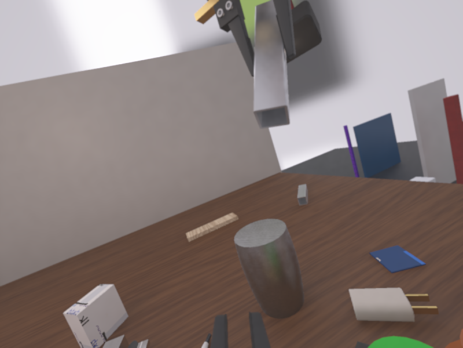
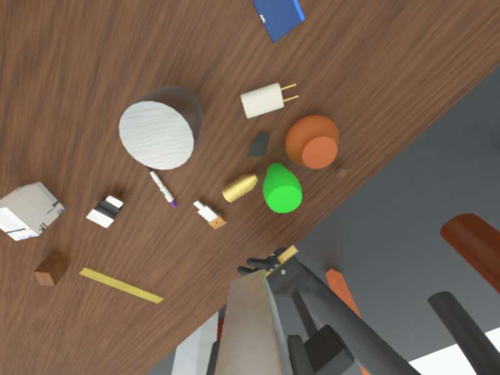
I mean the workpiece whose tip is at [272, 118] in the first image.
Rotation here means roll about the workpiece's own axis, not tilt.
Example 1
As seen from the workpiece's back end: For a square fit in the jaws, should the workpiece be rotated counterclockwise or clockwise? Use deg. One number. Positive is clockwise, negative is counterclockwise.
18
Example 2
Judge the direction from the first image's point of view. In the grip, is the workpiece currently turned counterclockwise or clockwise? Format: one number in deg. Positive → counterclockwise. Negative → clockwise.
-18
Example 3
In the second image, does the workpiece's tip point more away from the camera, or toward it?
Away
